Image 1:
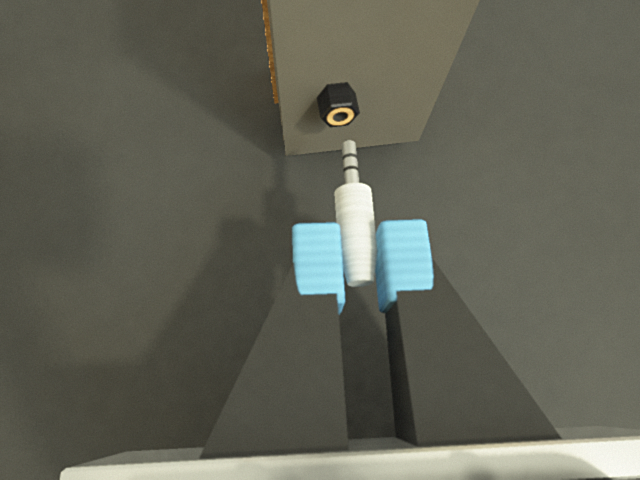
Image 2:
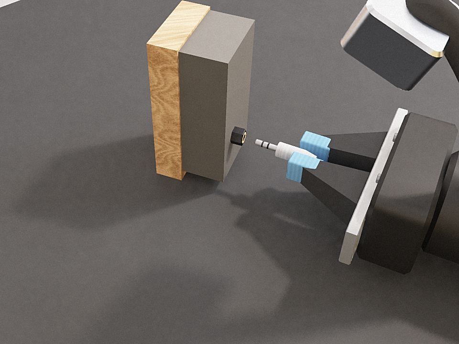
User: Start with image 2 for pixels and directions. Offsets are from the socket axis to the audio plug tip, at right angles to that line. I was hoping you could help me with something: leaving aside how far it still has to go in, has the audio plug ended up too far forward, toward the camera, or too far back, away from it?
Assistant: back

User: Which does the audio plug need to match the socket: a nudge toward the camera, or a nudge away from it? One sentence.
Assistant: It needs a nudge toward the camera.

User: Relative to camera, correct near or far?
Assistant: Near

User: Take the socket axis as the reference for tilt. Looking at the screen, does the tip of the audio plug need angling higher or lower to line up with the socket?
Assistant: Lower

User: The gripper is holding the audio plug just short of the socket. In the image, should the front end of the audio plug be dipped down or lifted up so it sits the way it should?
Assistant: down

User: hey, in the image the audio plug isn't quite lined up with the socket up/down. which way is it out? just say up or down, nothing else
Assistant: down

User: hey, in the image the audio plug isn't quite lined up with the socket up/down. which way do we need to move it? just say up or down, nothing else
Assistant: up

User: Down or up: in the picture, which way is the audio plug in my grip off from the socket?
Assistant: down

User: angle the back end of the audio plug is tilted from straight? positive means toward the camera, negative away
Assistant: +5°
